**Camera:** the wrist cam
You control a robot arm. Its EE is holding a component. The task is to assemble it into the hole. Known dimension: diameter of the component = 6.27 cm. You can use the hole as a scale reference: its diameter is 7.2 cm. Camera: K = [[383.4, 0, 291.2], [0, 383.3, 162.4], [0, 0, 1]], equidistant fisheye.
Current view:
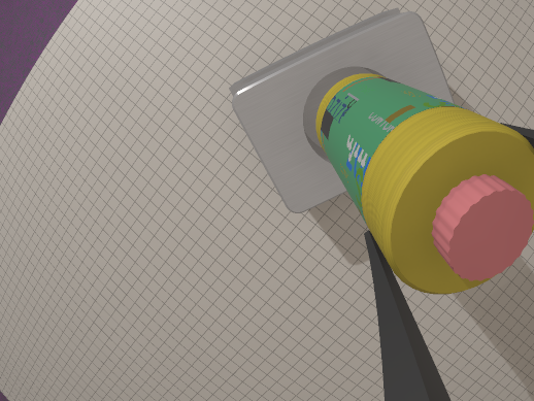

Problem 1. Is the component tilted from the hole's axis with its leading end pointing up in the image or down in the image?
Up
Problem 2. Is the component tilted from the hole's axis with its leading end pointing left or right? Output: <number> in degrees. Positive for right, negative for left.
-3
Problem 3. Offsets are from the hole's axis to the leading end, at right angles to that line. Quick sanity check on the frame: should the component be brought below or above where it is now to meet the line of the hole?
Below
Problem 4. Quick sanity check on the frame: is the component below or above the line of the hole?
Above
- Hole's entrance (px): (354, 118)
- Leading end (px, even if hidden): (363, 122)
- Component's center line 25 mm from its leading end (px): (375, 132)
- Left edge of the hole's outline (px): (302, 118)
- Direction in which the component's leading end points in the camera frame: [-0.10, -0.33, 0.94]
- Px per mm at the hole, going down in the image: 1.4
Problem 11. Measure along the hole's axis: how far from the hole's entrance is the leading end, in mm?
Can't tell exactly at this size: about 13 to 40 mm. A closer look would settle it.
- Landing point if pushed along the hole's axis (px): (356, 116)
